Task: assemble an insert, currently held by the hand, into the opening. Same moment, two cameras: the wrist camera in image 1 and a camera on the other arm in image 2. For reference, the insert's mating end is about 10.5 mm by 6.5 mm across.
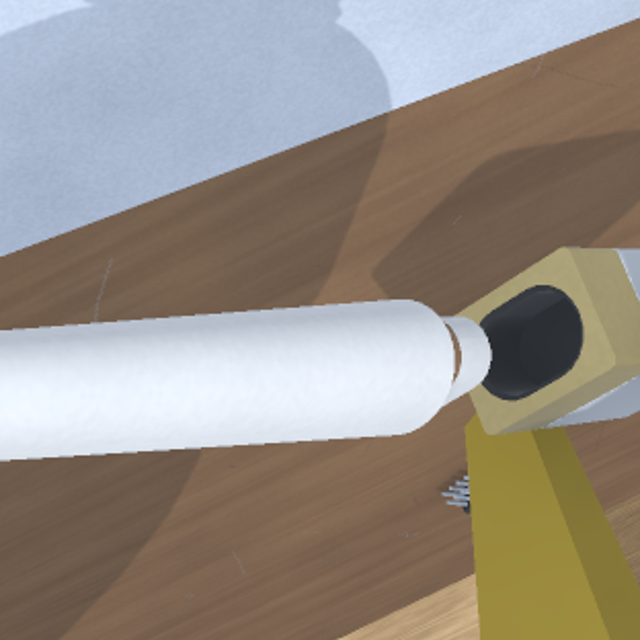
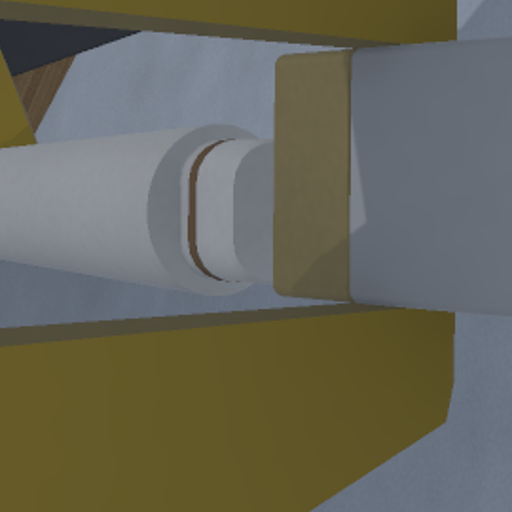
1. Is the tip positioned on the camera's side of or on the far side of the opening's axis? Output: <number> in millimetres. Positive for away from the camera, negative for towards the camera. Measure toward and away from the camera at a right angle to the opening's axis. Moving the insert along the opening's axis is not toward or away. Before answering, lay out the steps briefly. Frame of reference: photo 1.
Photo 1: tip at (446,364), opening at (526,343)
Photo 2: tip at (274,211), opening at (354,175)
Let g be the gap along the axis, d the offset away from photo 1's camera, and s the offset downward in photo 1
s ≈ 1.4 mm
In photo 1 it looks 7.0 mm out along the axis: 0.57 g + 0.82 d - 0.01 s = 7.0
In photo 2 it looks 5.4 mm out along the axis: 0.56 g - 0.32 d + 0.76 s = 5.4
Solving: g = 9.0 mm, d = 2.3 mm
Final answer: 2.3

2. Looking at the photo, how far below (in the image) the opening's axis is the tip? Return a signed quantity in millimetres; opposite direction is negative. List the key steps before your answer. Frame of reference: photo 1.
Tip at (446,364), opening at (526,343)
Gap along the axis ≈ 9.0 mm
Pushed straight in, it lands at (506,359)
Its miss has a component of 15.1 px down in the image
Scale that way ≈ 10.99 px/mm
Offset = 15.1 / 10.99 = 1.4 mm
Final answer: 1.4

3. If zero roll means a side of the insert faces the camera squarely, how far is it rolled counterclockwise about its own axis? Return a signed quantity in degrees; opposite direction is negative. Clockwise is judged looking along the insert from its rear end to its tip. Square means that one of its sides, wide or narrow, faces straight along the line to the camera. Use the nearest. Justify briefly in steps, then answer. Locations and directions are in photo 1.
Across its tip, its midline runs from (433,332) to (459,396)
Square to the camera, that would run from (444,328) to (449,399)
So it's rolled about 23° counterclockwise
Final answer: 23

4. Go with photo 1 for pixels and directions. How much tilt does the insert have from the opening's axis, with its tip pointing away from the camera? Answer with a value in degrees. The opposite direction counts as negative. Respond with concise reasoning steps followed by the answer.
If it were straight, the insert would be seen about 38° from end-on
It's seen about 38° from end-on
Its rear end leans 38 - 38 = 0°
Final answer: 0
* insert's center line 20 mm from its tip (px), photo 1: (287,375)
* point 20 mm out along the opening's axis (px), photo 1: (383,351)
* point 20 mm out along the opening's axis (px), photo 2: (197,174)
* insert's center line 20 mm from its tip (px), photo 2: (131,207)
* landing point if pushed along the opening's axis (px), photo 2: (349,214)
